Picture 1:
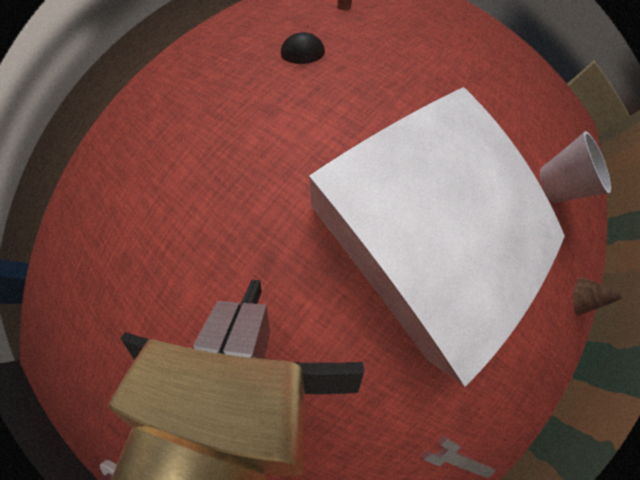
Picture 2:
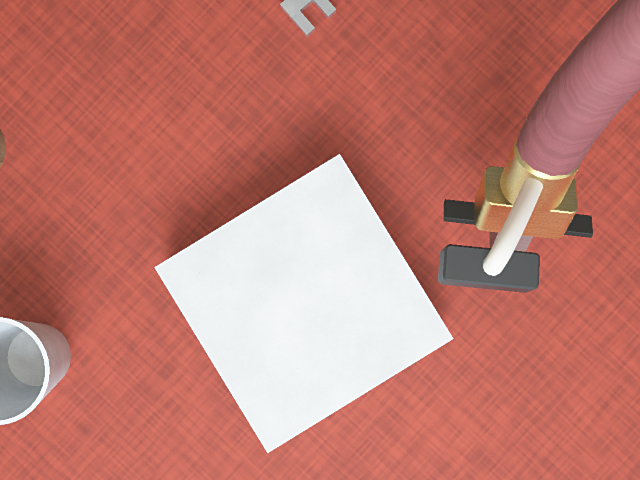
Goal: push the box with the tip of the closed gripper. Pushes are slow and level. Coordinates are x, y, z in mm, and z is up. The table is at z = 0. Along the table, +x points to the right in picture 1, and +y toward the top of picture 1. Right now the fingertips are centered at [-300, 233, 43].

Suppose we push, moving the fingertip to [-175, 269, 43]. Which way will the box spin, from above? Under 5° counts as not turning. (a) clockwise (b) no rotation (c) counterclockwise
b

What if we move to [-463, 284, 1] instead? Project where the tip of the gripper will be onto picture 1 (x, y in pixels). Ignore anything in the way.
[134, 228]

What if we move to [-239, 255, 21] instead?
[341, 257]

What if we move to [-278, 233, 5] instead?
[293, 283]

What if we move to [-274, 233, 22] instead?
[295, 285]
